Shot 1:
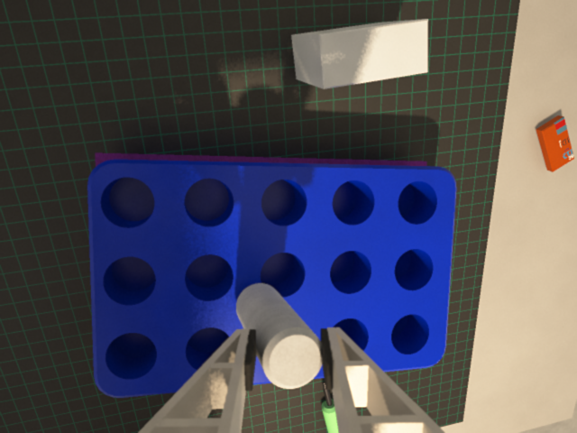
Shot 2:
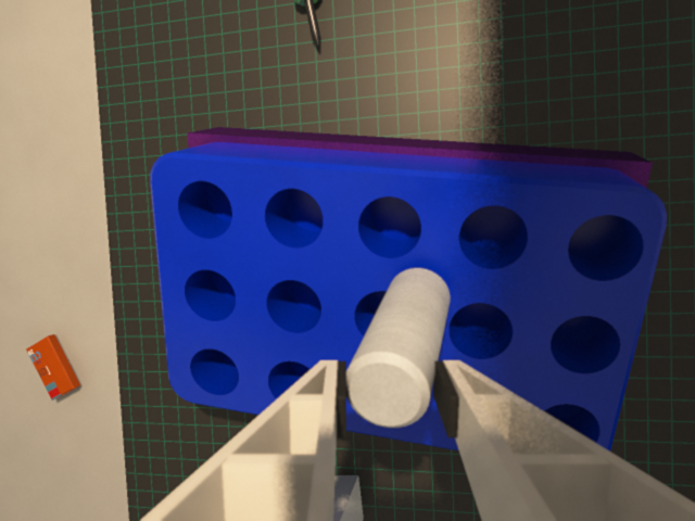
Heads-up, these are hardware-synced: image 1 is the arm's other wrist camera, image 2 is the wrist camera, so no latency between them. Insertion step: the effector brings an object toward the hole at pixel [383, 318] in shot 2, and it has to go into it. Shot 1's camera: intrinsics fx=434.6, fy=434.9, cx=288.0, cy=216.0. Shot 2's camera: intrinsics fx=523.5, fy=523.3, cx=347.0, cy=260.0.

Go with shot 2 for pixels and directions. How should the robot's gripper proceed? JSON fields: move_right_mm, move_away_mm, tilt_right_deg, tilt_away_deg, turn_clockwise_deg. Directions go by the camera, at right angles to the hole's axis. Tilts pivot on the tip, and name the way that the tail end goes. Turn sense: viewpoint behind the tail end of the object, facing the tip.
{"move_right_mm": -9.1, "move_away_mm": 14.7, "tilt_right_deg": 2, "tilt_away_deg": -1, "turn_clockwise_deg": 0}
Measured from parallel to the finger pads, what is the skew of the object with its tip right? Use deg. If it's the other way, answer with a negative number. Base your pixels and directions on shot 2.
15
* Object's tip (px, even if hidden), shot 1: (258, 304)
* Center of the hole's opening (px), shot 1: (283, 275)
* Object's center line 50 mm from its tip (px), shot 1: (287, 348)
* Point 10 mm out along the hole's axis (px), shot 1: (288, 280)
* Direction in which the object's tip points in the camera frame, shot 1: [-0.27, -0.11, 0.96]
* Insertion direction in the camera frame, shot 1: [-0.23, -0.12, 0.97]
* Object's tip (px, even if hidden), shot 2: (419, 295)
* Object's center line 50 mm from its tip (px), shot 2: (392, 372)
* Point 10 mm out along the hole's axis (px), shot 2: (378, 331)
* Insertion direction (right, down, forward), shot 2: [0.23, -0.32, 0.92]
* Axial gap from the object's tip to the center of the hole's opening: 3.6 mm
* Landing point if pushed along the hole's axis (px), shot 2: (420, 291)
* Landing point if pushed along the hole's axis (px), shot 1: (256, 302)
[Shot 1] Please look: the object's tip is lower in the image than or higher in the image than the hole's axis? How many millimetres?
Lower, 12.0 mm
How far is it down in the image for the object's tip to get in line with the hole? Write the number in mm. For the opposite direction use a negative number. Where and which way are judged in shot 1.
-12.0
